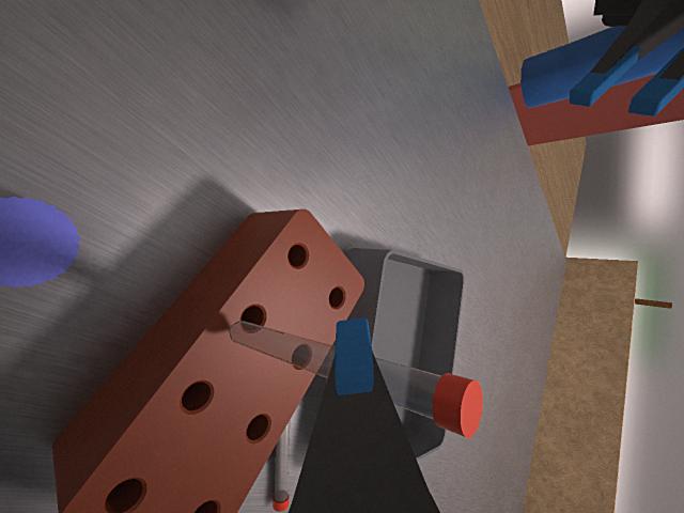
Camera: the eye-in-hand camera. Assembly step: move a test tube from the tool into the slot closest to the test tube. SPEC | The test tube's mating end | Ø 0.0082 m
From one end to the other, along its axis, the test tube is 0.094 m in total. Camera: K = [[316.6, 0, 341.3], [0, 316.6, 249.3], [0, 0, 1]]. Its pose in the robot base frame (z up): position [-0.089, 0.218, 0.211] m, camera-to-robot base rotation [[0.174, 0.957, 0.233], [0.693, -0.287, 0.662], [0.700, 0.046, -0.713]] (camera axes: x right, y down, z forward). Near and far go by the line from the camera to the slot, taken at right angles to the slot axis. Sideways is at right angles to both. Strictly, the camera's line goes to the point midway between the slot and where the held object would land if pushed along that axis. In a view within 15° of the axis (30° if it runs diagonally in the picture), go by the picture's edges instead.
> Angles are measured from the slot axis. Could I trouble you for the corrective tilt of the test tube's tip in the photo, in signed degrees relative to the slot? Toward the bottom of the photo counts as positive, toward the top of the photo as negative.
-4°

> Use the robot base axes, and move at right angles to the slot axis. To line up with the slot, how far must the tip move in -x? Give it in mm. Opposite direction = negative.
-0.8

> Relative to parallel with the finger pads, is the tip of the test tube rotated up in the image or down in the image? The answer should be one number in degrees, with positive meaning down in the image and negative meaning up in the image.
+6

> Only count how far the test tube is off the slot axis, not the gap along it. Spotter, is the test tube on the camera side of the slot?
Yes

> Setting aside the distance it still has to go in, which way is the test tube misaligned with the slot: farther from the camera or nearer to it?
Nearer

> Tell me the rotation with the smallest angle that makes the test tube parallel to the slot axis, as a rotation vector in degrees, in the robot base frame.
[2, 4, 0]

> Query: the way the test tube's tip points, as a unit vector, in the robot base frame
[0.06, -0.03, -1.00]
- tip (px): (231, 328)
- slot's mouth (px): (253, 318)
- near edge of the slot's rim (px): (243, 313)
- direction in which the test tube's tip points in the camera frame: [-0.71, 0.02, 0.70]
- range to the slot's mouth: 13.9 cm
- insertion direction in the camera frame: [-0.70, -0.05, 0.71]
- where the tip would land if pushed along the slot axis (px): (229, 328)
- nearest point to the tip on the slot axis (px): (255, 319)
